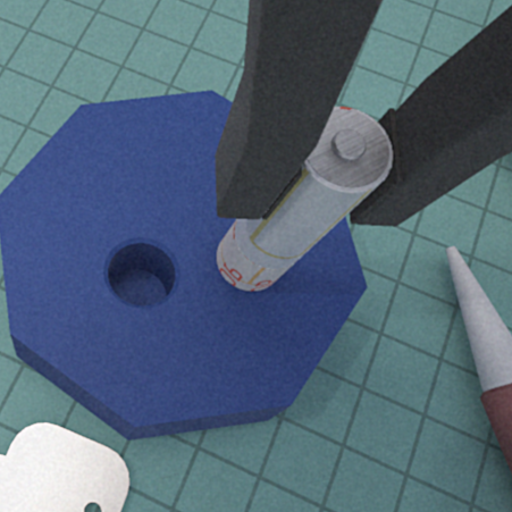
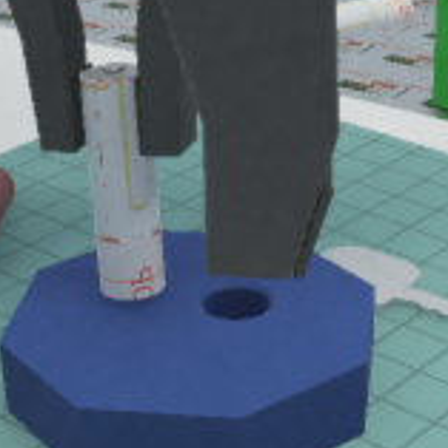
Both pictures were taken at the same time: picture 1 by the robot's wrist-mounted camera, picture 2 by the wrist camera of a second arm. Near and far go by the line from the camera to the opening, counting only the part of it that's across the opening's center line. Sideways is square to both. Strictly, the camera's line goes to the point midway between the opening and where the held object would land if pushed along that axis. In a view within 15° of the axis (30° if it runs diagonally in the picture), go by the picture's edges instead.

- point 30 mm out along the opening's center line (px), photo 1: (157, 207)

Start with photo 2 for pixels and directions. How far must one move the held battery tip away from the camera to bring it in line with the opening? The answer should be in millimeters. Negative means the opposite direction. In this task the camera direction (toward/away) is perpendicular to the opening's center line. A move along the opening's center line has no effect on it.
-5

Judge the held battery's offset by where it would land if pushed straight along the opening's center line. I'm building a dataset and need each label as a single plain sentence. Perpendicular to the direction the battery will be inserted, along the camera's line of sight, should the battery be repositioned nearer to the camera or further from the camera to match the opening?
It should be repositioned nearer to the camera.
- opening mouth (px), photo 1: (141, 272)

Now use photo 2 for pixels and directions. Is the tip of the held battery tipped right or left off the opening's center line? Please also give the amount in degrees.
right, 1°

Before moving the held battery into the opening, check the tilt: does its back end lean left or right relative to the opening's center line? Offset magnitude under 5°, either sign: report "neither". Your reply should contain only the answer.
neither
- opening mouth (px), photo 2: (236, 300)
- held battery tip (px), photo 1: (248, 259)
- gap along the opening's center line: 2 mm
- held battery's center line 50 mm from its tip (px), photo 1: (346, 147)
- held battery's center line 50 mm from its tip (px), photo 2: (113, 71)
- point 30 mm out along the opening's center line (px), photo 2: (233, 176)
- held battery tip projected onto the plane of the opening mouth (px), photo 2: (133, 293)

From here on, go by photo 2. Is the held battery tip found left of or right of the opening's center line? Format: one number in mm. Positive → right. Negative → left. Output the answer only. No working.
-23
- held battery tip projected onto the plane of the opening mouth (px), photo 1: (247, 262)
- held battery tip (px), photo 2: (132, 287)
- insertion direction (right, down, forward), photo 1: [-0.01, 0.36, 0.93]

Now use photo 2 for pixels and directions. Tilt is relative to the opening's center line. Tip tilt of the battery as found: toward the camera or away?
As found, the tip is tilted 5° toward the camera.

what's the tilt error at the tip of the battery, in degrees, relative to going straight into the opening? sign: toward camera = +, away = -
+5°

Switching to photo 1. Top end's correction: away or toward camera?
away

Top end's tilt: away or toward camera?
toward
